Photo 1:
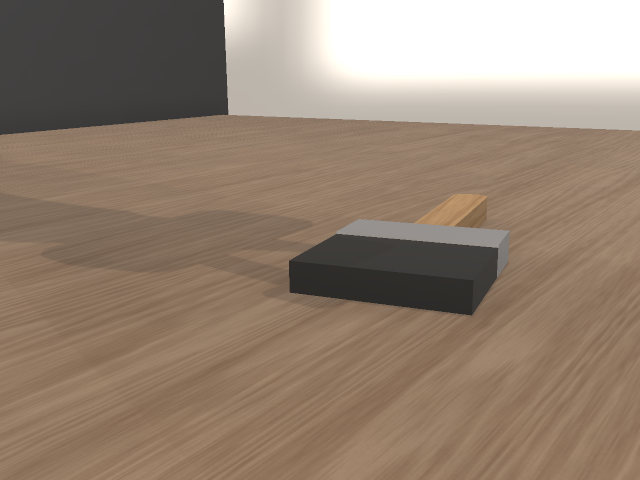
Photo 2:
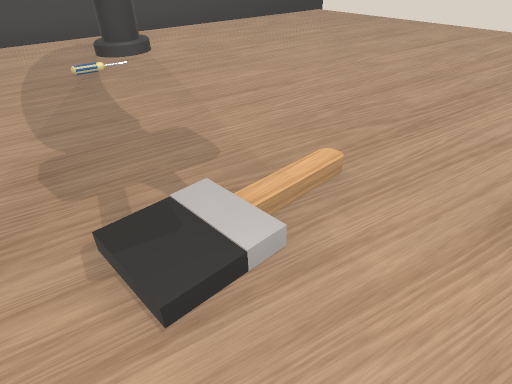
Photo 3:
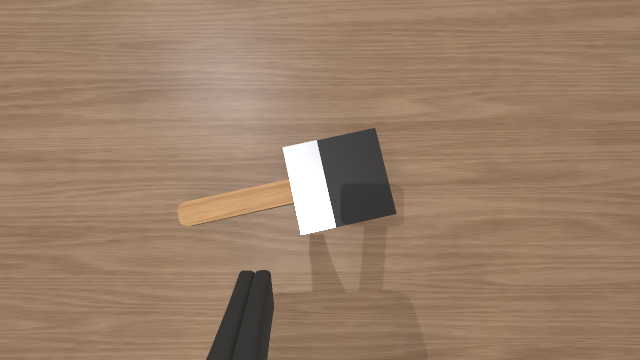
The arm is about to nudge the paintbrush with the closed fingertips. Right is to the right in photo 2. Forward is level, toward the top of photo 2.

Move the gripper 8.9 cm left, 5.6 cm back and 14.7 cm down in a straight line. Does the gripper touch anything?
Yes
